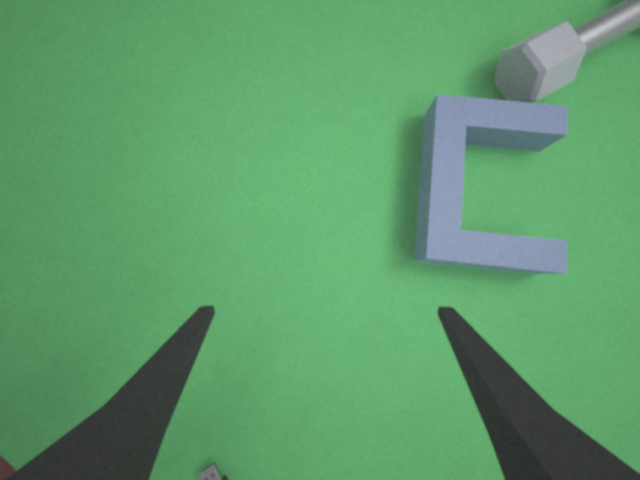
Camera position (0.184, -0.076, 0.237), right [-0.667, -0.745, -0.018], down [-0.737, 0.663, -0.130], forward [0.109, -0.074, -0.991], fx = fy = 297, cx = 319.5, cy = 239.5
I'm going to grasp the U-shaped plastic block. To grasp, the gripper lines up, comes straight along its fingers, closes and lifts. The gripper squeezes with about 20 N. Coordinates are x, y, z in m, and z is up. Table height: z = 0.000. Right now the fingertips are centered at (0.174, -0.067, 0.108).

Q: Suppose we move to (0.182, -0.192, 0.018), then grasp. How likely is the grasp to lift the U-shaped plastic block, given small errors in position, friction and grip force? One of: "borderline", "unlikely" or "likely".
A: likely

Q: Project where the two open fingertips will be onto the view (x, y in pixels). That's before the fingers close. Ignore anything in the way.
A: (378, 178) and (504, 177)

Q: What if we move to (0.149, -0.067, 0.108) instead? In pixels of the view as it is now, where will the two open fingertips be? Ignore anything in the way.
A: (252, 354) and (480, 355)

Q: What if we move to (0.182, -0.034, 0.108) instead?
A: (142, 348) and (368, 349)

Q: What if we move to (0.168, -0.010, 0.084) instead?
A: (150, 391) and (344, 392)
